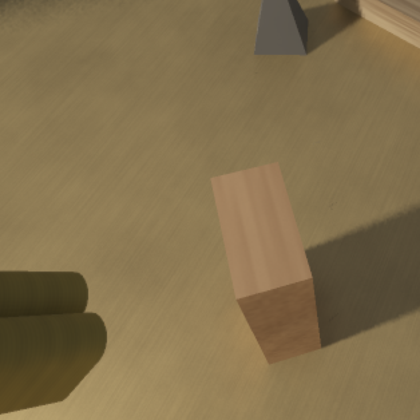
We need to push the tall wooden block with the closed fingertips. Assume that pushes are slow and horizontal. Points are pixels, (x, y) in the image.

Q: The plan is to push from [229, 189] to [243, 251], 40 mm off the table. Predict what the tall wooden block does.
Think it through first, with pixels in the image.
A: In the image, it goes mostly down.
The center of mass is at [273, 274].
The push's line passes left of the center of mass.
Pushing down, left of the center of mass, turns it counterclockwise.
Answer: It slides, and turns counterclockwise by about 20° (seen from above).
